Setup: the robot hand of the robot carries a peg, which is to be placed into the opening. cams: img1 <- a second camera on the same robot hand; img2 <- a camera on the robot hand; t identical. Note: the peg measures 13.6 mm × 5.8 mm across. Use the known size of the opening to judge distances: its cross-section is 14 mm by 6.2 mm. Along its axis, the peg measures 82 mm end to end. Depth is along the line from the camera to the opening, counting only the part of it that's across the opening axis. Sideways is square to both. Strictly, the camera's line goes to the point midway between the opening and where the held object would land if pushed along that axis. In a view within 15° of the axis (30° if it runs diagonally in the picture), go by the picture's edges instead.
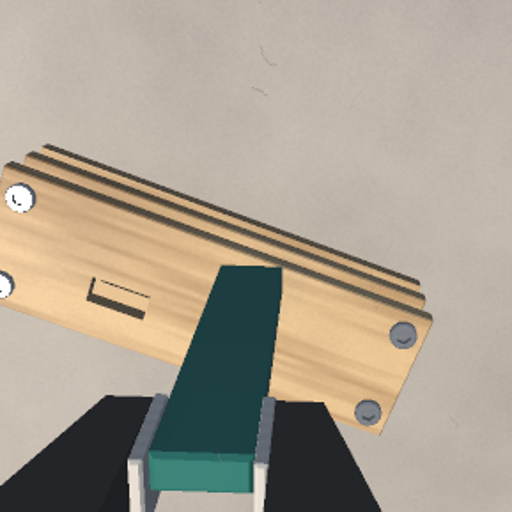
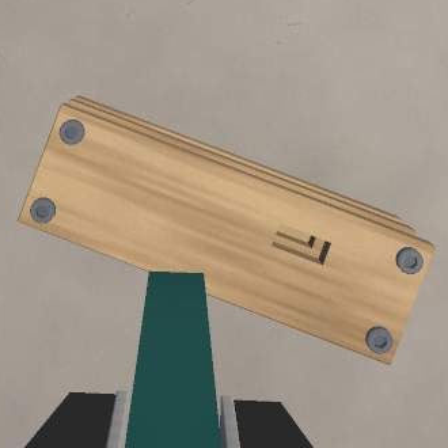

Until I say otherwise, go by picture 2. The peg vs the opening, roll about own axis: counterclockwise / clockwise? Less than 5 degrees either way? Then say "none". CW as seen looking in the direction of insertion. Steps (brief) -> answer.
Across its tip, its midline runs from (151, 281) to (200, 283)
Matched to the opening, that would run from (153, 273) to (198, 291)
So it's rolled about 19° counterclockwise
Answer: counterclockwise

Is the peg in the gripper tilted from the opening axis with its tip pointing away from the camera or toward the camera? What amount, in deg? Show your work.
If it were straight, the peg would be seen about 20° from end-on
It's seen about 20° from end-on
Its back end leans 20 - 20 = 0°
Answer: 0 degrees

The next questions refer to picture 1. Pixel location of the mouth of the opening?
(118, 298)

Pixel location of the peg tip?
(252, 277)

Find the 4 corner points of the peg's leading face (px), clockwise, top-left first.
(224, 267), (279, 268), (279, 287), (224, 285)

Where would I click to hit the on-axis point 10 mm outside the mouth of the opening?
(107, 313)

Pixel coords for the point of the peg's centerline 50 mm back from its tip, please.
(228, 371)

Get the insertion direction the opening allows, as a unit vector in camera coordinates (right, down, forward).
[0.03, -0.37, 0.93]

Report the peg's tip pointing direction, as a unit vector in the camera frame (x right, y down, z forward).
[0.03, -0.37, 0.93]

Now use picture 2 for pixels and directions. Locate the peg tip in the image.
(176, 282)

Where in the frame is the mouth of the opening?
(301, 244)

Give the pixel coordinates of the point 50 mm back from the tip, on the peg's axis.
(174, 386)

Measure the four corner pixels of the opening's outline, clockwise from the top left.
(279, 223), (331, 242), (322, 265), (271, 245)

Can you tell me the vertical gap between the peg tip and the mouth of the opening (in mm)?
7.1 mm

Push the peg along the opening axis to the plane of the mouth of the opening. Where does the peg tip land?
(176, 272)

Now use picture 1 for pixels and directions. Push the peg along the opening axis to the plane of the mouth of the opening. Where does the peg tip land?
(254, 267)

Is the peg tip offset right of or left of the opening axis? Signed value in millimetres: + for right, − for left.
24.9

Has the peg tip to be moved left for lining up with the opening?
yes

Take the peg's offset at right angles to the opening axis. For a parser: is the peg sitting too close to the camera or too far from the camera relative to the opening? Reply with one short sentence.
It is too close to the camera.
